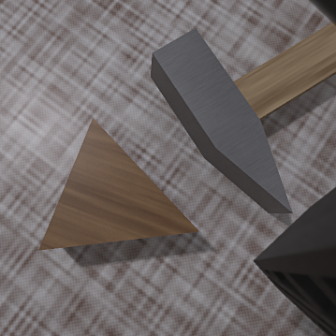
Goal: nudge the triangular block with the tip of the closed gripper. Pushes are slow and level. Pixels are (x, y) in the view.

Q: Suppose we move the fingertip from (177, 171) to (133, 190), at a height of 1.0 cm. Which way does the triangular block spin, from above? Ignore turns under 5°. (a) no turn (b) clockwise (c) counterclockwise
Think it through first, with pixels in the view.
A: In the view, it goes mostly left.
The center of mass is at (113, 199).
The push's line passes through the center of mass.
Pushing left, through the center of mass, slides it with almost no turn.
Answer: a
